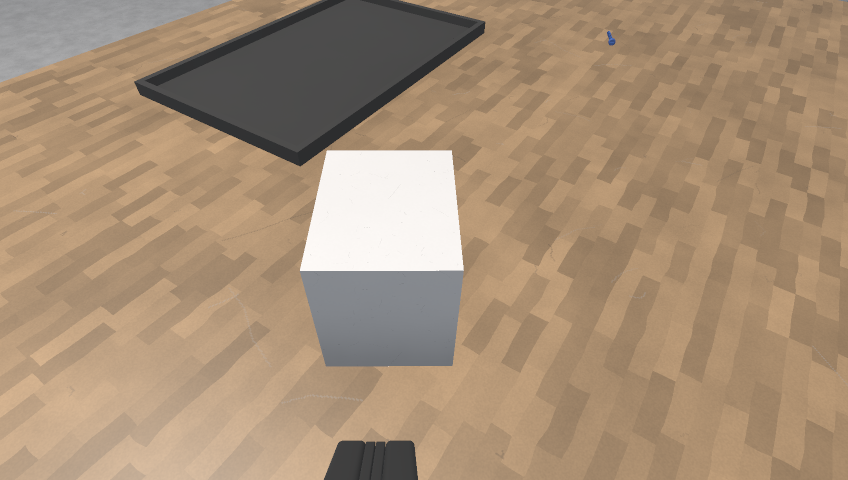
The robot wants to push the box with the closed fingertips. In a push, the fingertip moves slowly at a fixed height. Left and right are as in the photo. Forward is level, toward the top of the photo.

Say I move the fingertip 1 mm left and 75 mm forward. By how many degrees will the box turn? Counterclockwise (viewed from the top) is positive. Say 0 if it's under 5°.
0

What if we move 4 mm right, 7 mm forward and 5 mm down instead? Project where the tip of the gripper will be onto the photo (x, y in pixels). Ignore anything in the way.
(394, 444)

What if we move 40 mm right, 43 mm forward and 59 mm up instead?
(548, 179)

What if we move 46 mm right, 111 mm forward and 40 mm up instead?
(518, 102)

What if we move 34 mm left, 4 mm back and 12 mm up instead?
(222, 467)
